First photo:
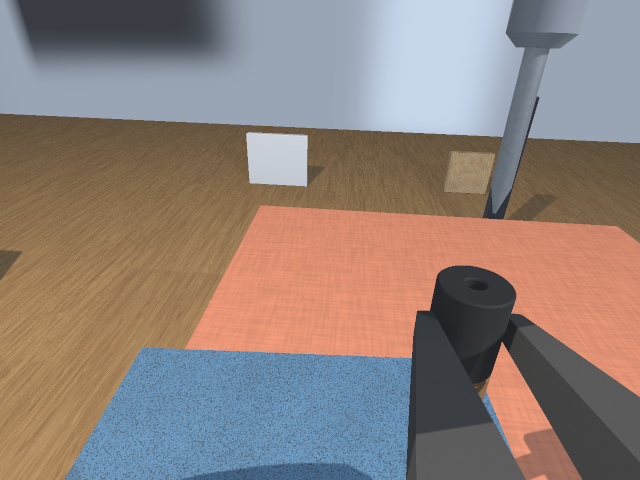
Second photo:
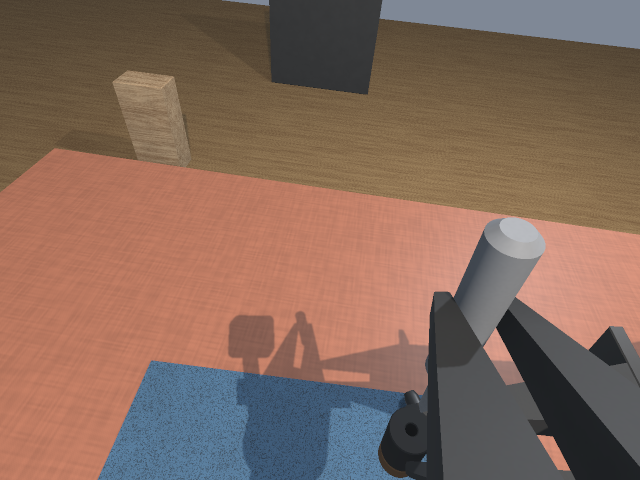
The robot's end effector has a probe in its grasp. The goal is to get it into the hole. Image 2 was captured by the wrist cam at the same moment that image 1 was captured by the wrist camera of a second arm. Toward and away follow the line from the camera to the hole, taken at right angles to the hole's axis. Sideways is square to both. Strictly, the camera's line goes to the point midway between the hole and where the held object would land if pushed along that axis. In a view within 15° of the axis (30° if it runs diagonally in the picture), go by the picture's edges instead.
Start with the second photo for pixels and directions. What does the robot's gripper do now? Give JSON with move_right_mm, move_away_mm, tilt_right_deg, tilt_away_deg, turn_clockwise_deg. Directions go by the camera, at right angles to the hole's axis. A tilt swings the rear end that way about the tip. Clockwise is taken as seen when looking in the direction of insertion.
{"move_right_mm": 0.0, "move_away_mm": 0.0, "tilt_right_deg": 0, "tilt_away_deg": 0, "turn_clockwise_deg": 0}
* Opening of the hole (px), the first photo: (475, 283)
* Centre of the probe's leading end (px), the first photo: (494, 213)
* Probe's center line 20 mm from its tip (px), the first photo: (522, 106)
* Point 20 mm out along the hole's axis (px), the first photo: (498, 196)
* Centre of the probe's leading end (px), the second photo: (420, 411)
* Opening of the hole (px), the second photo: (411, 429)
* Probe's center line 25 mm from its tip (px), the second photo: (439, 377)
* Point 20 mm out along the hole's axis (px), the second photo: (423, 407)
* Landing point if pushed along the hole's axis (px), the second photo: (411, 429)
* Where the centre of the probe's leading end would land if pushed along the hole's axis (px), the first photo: (475, 283)

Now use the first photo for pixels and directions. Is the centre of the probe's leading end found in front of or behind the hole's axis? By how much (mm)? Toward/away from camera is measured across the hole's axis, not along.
0.0 mm
